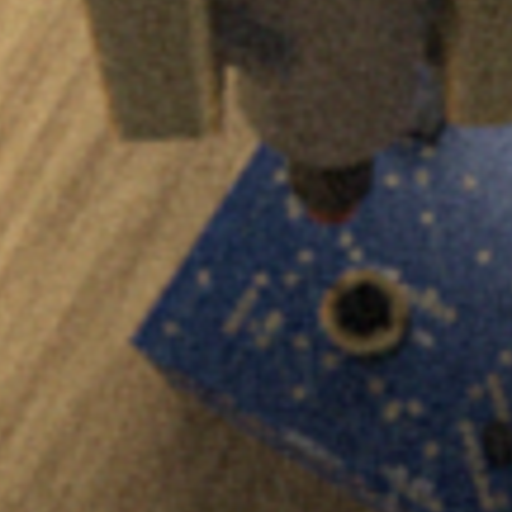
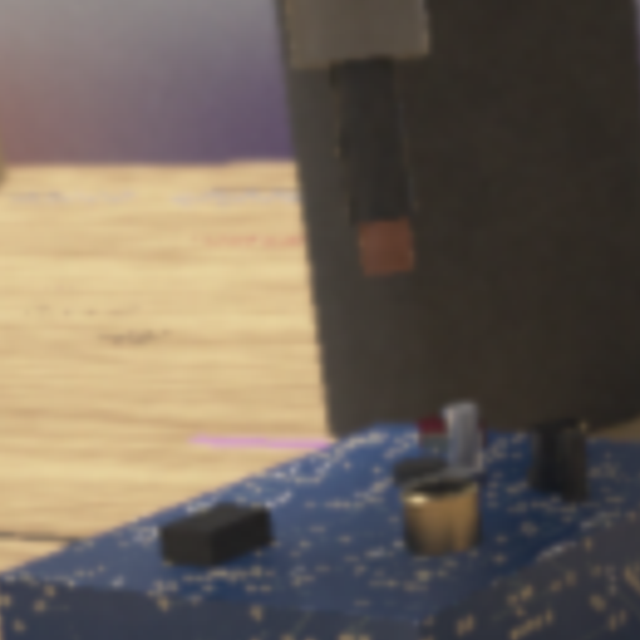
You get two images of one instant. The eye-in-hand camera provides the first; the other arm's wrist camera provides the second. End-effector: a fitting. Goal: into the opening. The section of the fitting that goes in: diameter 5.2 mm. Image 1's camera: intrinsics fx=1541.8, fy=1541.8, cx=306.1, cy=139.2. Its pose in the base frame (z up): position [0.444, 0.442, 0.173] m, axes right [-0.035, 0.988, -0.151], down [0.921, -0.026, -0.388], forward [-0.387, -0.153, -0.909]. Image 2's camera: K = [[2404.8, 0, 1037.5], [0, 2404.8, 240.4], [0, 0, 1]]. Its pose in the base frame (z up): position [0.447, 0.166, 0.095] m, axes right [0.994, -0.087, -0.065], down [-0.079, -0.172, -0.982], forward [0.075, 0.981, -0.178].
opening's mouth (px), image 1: [364, 308]
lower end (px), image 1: [331, 199]
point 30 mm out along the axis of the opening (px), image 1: [321, 203]
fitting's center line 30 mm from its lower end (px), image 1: [328, 28]
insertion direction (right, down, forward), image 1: [0.15, 0.39, 0.91]
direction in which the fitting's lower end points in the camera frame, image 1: [0.02, 0.42, 0.91]
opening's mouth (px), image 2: [438, 488]
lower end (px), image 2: [389, 271]
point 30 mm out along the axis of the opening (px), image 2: [407, 216]
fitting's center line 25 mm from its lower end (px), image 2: [359, 37]
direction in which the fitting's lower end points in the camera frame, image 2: [0.11, 0.99, 0.05]
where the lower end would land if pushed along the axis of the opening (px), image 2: [414, 490]
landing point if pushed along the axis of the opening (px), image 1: [364, 284]

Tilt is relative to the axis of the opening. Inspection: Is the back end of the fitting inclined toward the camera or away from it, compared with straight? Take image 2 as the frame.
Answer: The back end is inclined 8° away from the camera.

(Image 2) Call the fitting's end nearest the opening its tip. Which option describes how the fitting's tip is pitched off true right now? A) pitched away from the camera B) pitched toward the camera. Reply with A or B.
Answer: B
